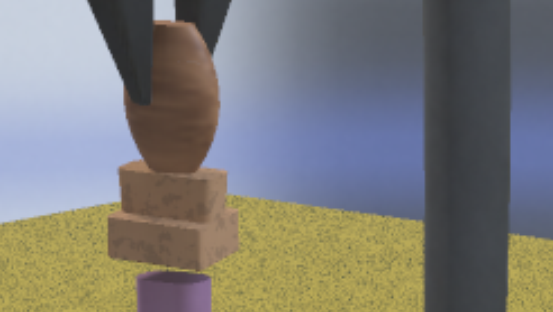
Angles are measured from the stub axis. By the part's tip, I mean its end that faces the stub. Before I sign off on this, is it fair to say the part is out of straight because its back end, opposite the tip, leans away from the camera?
No
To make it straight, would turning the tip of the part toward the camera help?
Yes
